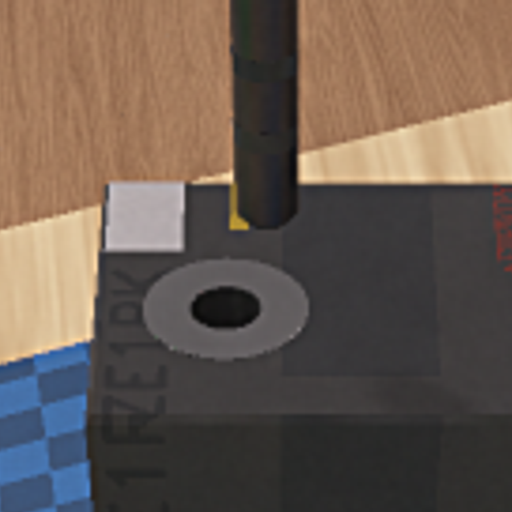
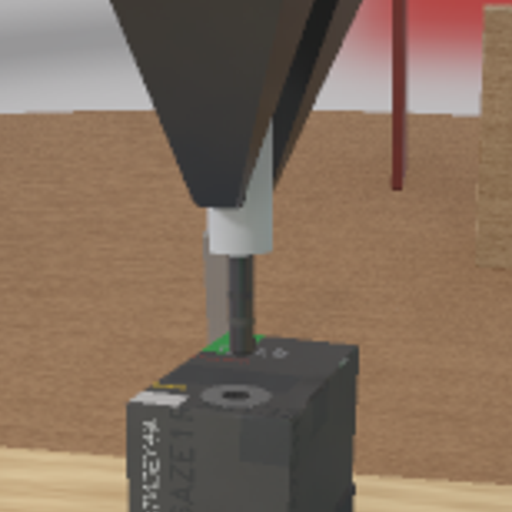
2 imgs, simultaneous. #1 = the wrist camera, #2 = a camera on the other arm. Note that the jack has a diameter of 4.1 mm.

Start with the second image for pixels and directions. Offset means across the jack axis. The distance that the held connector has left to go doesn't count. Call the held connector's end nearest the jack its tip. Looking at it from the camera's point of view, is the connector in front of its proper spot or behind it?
behind
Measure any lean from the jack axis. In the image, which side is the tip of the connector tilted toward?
Right
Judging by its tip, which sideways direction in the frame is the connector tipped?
Right
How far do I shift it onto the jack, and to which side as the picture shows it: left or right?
0.7 mm to the left
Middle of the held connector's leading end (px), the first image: (267, 217)
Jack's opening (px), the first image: (225, 308)
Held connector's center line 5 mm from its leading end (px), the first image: (266, 120)
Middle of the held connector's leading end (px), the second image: (242, 353)
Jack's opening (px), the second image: (235, 395)
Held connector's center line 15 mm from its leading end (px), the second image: (240, 242)
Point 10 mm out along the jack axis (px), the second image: (237, 322)
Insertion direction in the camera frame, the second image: [-0.02, 0.94, 0.34]
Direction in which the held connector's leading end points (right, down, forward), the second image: [0.01, 0.94, 0.34]
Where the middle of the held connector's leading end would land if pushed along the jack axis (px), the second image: (241, 390)
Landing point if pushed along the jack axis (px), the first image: (268, 308)
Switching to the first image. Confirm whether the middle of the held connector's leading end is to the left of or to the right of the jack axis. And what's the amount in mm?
Right, 2.4 mm
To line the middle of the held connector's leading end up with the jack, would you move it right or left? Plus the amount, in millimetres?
Left, 2.4 mm
